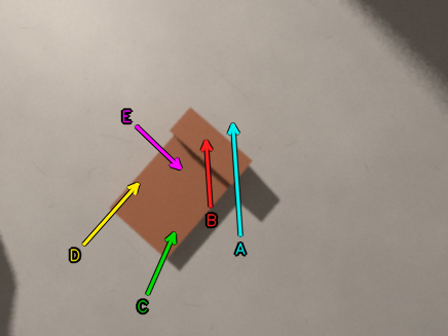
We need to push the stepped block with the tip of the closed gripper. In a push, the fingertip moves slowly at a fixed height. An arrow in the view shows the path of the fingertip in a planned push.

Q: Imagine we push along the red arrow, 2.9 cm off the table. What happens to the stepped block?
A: It slides, and turns counterclockwise by about 25° (seen from above).
